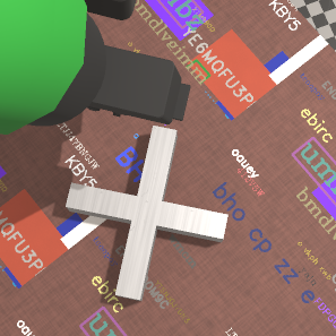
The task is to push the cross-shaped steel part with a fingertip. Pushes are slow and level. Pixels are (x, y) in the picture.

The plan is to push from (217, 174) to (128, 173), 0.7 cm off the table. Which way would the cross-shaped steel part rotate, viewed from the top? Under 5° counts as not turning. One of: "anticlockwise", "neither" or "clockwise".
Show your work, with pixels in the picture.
In the picture, it goes mostly left.
The center of mass is at (147, 213).
The push's line passes above the center of mass.
Pushing left, above the center of mass, turns it counterclockwise.
Answer: anticlockwise
